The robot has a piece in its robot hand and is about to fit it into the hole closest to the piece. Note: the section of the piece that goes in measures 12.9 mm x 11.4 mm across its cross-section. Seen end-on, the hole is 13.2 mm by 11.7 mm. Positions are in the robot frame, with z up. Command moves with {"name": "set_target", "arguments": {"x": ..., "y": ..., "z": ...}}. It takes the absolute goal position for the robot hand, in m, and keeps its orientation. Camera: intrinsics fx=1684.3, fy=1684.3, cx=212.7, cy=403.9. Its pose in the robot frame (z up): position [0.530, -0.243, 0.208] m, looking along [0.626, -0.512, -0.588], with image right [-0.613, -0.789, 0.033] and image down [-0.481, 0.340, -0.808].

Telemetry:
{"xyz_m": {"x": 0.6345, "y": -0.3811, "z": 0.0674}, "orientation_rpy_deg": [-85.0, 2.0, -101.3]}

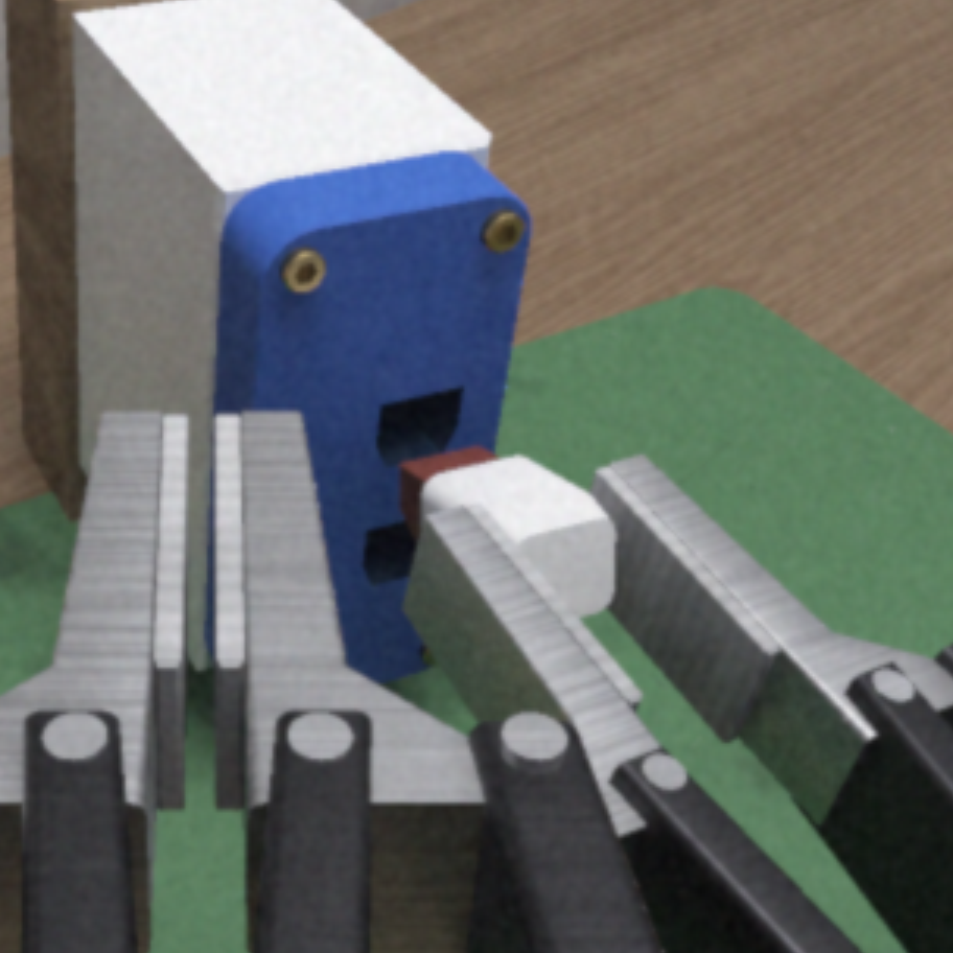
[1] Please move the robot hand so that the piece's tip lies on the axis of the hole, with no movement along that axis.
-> {"name": "set_target", "arguments": {"x": 0.6347, "y": -0.3804, "z": 0.0742}}

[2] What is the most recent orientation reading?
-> [-85.0, 2.0, -101.3]
